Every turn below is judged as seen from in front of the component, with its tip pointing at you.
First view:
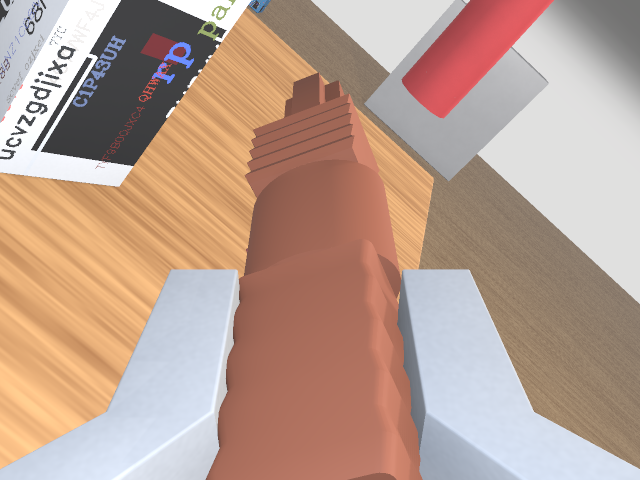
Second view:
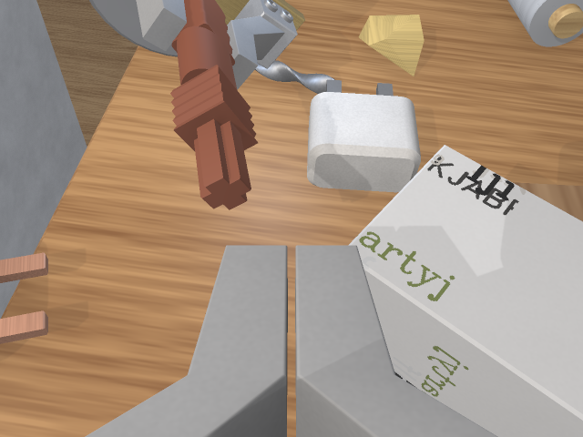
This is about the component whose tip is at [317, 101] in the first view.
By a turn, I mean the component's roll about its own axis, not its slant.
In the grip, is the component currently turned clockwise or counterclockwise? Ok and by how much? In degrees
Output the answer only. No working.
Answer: 22° clockwise

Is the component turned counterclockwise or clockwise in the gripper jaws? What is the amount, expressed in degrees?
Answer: 22° clockwise

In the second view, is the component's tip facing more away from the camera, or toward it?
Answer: Toward
